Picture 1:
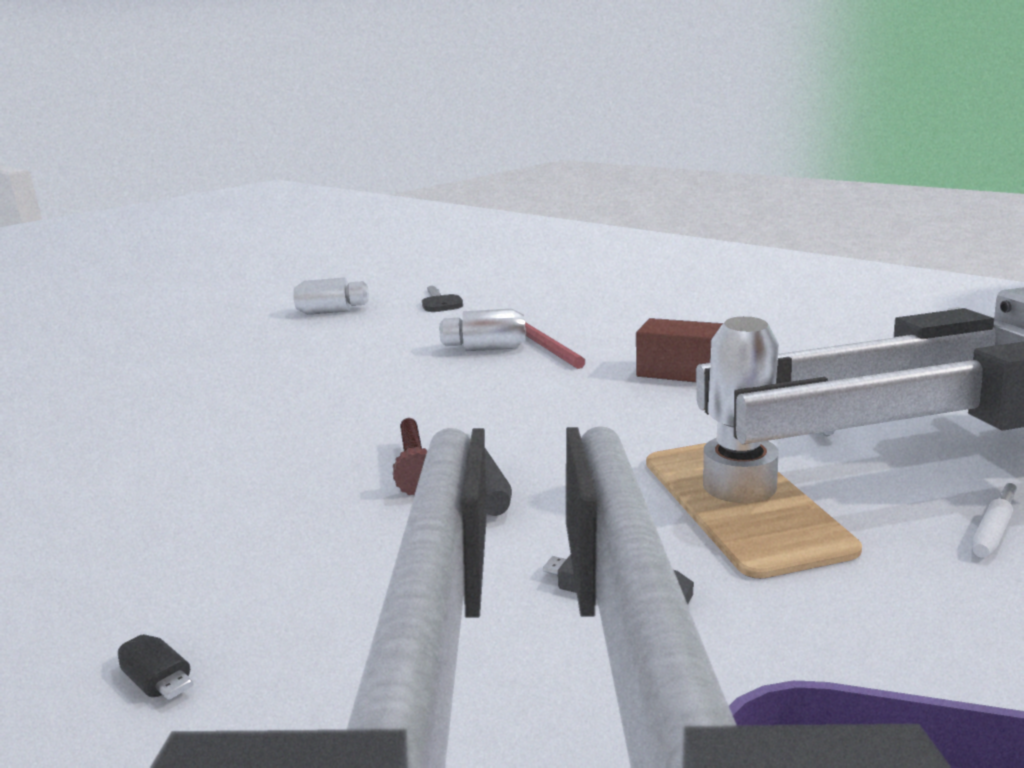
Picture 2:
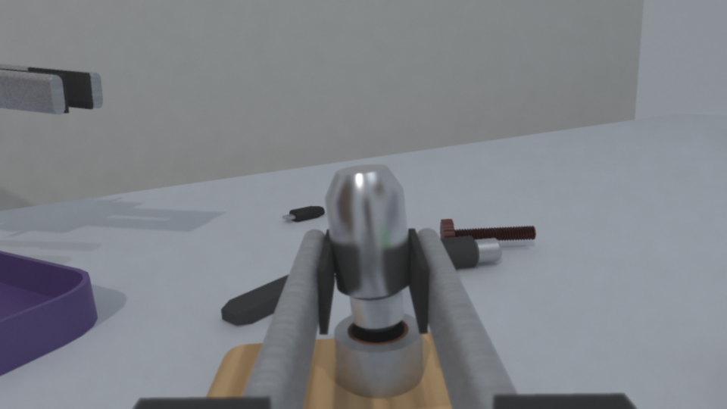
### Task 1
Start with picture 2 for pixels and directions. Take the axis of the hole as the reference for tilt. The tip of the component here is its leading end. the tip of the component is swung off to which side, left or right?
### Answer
right
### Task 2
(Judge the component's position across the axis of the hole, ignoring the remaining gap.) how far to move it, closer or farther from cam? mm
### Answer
closer, 0.8 mm
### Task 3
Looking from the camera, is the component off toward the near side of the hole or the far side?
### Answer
Far side
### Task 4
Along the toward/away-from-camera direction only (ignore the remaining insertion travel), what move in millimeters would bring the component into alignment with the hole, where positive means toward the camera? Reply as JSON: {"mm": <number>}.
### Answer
{"mm": 0.8}
